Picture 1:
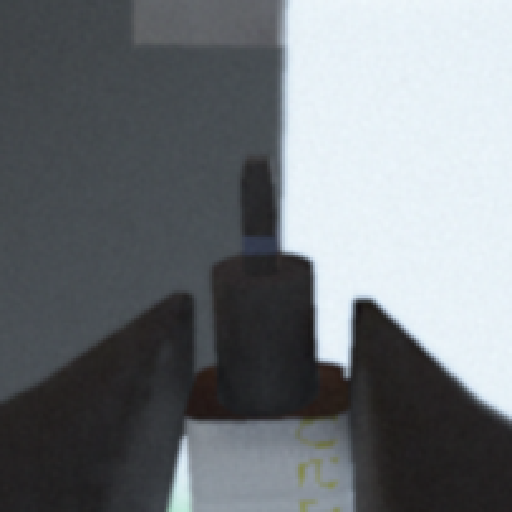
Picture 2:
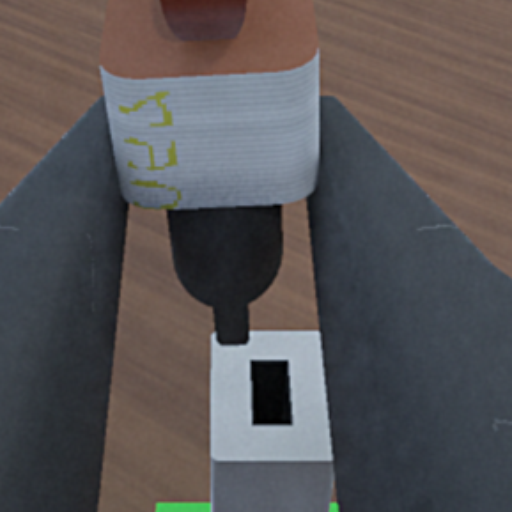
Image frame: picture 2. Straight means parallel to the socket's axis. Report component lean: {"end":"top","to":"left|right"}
{"end":"top","to":"left"}

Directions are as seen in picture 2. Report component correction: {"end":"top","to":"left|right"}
{"end":"top","to":"right"}

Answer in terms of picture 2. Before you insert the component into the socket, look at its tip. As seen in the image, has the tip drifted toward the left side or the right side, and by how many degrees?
The right side, 4 degrees

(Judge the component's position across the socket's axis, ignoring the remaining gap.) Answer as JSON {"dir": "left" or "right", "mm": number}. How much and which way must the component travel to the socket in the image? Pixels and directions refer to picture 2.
{"dir": "right", "mm": 4.1}

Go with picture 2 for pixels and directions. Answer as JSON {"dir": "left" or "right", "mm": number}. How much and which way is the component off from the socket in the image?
{"dir": "left", "mm": 4.1}
